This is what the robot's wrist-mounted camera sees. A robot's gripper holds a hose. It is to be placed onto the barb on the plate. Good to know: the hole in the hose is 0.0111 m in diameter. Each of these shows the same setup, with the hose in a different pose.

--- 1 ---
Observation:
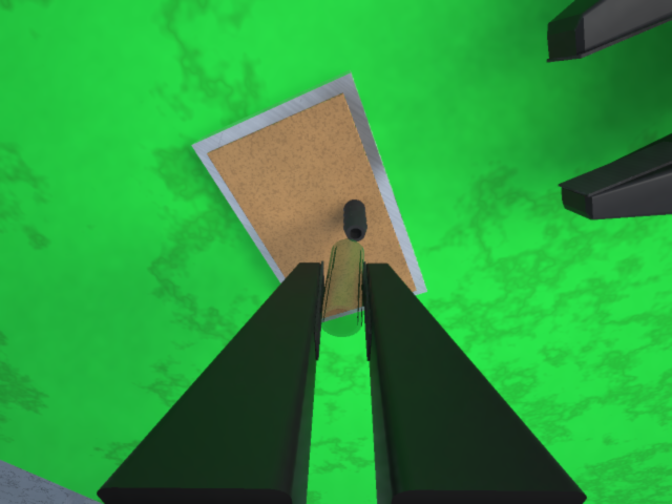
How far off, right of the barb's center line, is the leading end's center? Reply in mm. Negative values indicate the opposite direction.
-3.5
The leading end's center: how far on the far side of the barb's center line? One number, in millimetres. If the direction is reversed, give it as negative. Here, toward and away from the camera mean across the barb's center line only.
3.3
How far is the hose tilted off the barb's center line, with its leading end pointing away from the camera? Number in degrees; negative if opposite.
0.2

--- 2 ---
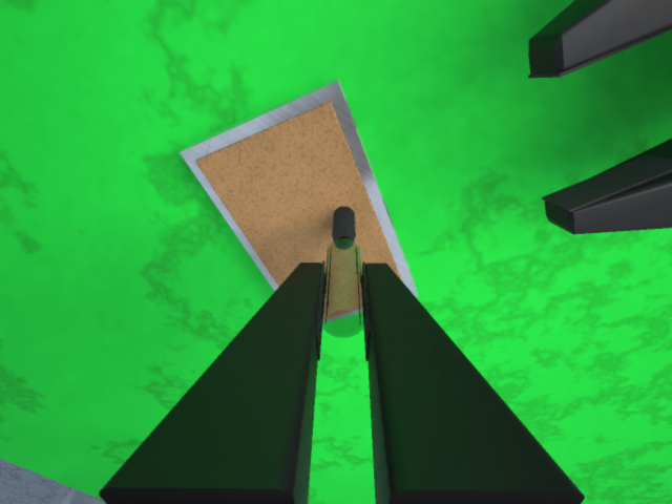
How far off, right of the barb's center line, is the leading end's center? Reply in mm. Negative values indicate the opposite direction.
0.0
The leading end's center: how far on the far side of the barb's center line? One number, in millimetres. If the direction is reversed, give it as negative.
0.0
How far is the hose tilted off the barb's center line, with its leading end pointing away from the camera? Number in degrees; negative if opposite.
0.0

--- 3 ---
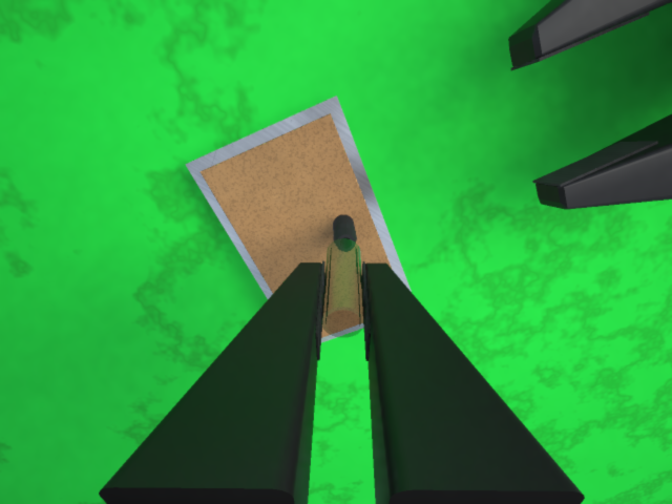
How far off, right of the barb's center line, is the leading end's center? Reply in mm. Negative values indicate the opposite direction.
-1.3
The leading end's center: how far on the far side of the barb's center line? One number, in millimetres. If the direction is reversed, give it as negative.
-0.9
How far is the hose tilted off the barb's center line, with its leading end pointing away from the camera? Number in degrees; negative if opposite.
-8.6

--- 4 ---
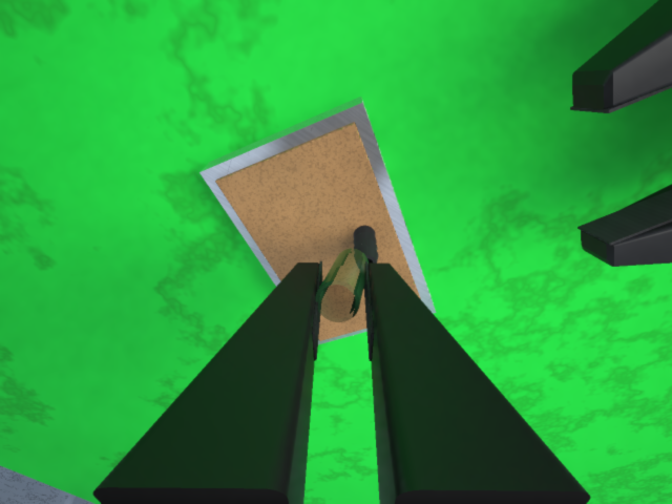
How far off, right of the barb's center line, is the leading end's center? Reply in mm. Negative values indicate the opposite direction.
-6.1
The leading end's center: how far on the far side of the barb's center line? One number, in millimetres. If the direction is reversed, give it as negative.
-1.9
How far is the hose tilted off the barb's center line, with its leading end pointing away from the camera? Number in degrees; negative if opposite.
19.9

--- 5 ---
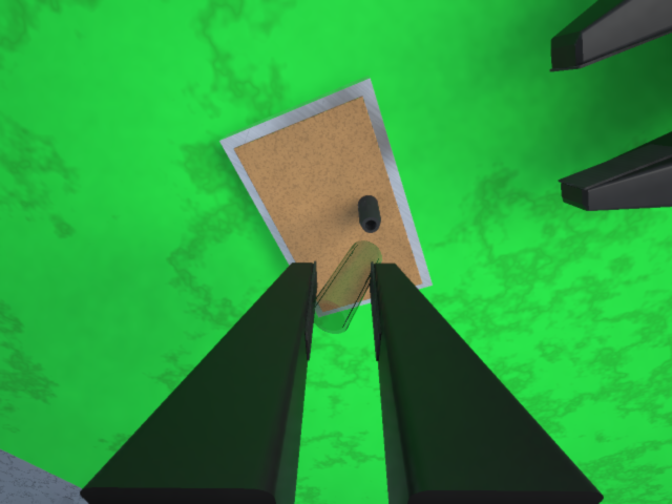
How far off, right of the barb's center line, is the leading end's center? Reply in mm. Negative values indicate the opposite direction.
-3.5
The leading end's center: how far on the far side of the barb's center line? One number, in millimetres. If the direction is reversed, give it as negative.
1.0
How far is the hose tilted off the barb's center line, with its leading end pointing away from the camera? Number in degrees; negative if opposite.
3.3

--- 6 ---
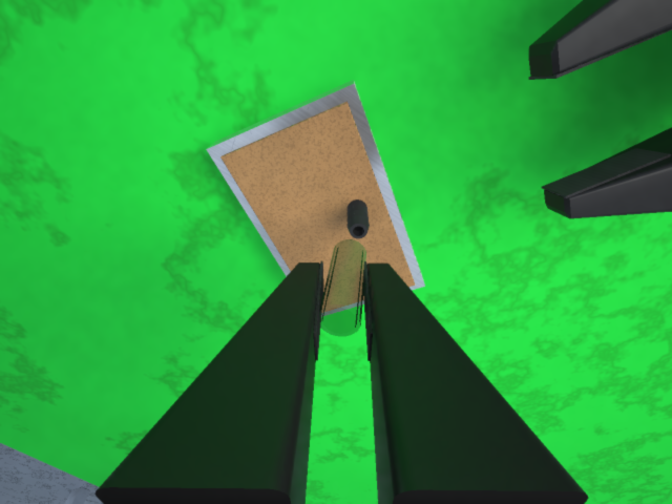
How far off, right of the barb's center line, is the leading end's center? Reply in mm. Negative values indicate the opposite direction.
-4.2
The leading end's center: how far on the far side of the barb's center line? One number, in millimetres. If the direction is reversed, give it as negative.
-1.9
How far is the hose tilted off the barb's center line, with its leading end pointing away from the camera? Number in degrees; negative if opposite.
1.4

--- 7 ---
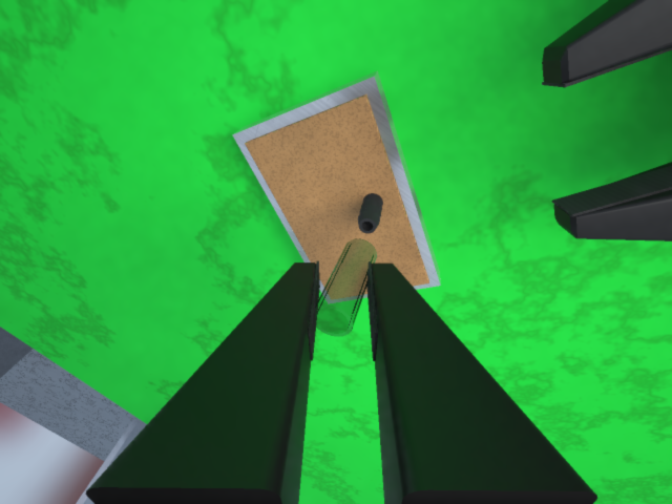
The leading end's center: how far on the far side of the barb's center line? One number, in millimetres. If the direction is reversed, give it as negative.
-2.1
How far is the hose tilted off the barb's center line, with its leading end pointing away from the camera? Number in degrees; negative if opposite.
1.1
